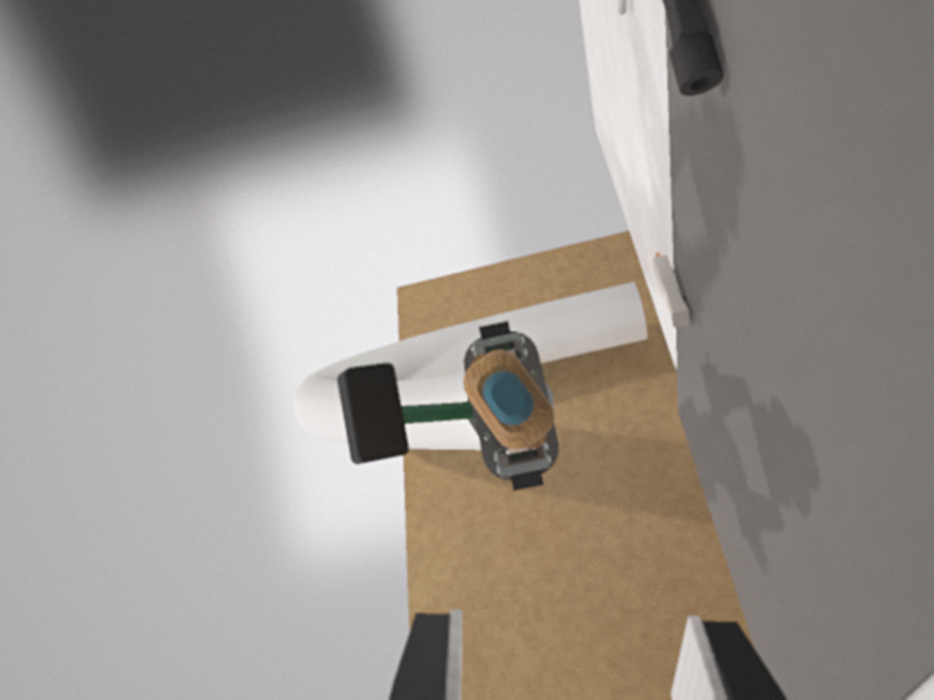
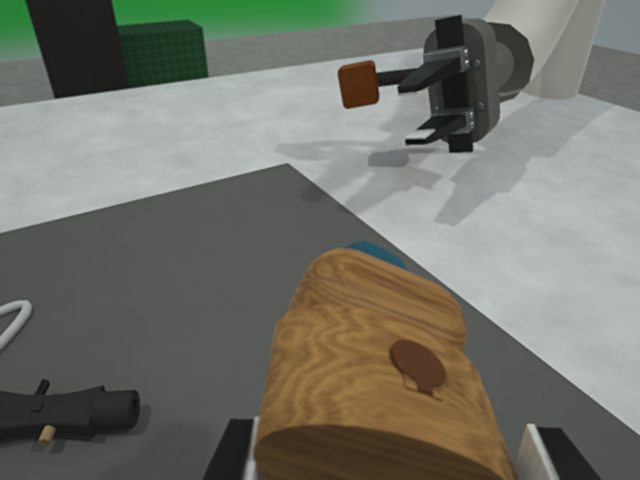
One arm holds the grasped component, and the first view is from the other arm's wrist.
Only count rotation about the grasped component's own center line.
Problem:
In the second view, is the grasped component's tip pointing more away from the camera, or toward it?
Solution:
Away
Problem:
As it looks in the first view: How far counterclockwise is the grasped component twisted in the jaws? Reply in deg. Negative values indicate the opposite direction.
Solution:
24
